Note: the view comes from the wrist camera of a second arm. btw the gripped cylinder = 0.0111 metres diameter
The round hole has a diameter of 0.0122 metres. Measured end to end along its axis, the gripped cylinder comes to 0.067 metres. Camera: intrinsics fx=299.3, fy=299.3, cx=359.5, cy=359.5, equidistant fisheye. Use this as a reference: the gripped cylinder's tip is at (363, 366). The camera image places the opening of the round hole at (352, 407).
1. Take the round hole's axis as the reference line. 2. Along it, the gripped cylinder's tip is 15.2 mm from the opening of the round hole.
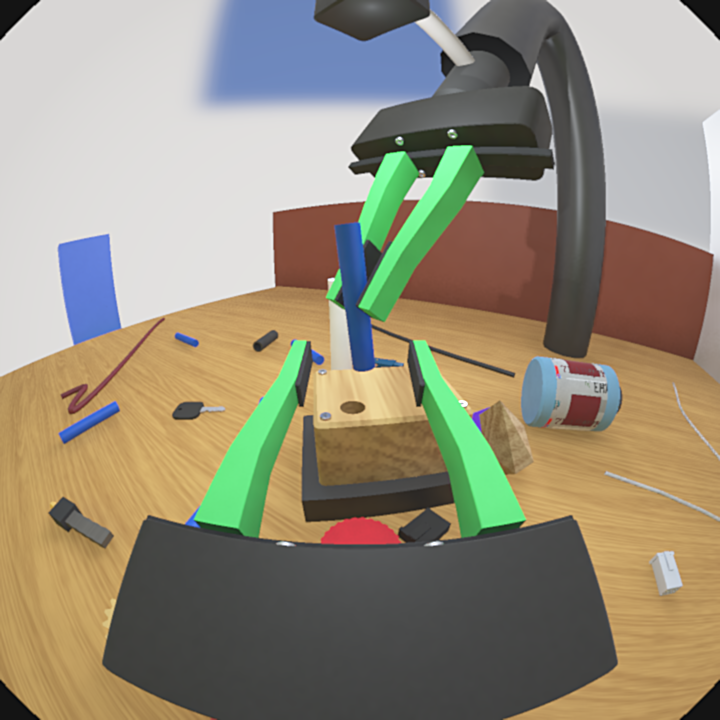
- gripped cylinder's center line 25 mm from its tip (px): (358, 317)
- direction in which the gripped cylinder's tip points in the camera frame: [0.11, 0.90, 0.42]
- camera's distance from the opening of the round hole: 14.1 cm
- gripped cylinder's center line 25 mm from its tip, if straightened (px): (364, 316)
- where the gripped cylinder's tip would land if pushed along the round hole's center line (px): (363, 394)
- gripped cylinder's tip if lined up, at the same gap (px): (352, 378)

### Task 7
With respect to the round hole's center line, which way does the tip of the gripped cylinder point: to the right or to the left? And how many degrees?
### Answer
7° right

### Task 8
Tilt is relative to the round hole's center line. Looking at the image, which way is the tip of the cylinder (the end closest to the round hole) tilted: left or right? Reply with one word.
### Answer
right

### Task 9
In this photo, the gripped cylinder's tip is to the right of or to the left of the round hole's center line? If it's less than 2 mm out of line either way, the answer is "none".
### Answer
right

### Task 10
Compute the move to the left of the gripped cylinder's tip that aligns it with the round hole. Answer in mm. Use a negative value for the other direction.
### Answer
5

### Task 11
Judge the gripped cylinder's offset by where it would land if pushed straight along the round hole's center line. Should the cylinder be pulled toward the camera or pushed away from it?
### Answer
pulled

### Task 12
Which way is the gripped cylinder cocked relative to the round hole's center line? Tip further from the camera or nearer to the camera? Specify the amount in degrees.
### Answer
2° further

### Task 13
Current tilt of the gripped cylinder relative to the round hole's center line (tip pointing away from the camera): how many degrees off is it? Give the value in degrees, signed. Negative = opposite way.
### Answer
2
